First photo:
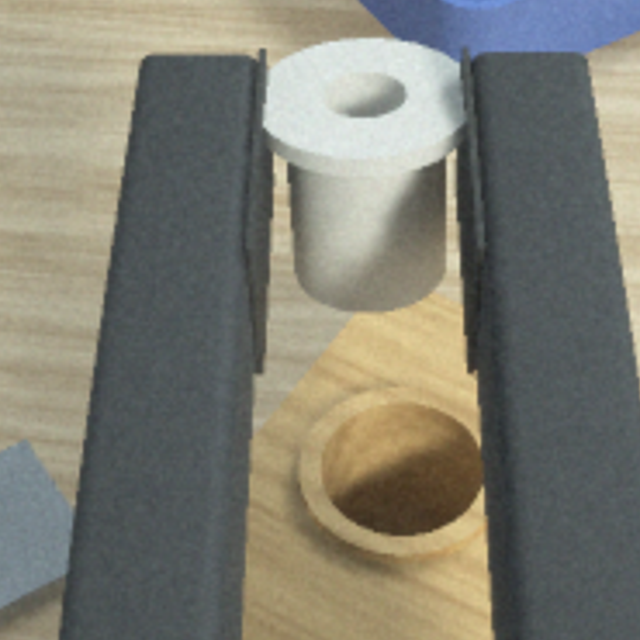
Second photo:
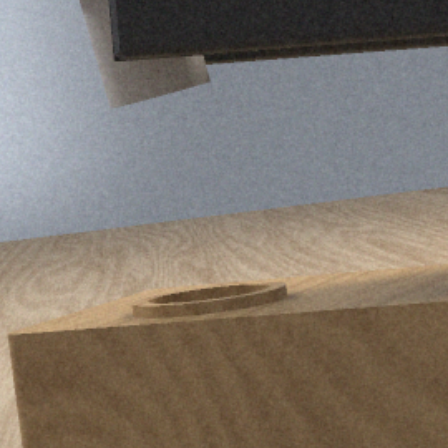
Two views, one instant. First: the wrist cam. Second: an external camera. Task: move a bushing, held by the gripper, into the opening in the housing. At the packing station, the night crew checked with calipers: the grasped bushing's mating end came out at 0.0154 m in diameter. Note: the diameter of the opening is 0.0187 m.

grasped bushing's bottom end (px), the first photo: (370, 263)
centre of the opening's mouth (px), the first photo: (402, 467)
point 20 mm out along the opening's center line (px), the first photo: (404, 359)
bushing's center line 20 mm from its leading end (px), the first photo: (364, 96)
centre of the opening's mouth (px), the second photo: (209, 293)
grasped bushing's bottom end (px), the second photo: (160, 95)
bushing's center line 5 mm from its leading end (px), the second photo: (151, 62)
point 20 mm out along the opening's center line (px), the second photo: (193, 162)
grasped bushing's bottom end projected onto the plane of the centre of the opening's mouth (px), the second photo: (186, 298)
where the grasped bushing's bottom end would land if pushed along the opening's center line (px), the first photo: (371, 439)
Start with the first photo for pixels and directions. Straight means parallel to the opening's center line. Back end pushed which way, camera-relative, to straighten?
Toward the camera.
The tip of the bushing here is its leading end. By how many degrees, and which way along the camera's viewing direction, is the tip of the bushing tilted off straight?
9° toward the camera
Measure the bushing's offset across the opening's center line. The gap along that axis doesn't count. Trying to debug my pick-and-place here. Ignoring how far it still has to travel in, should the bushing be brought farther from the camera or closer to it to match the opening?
Closer
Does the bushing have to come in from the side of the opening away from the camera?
Yes
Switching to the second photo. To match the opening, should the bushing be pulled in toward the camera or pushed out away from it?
Pushed out
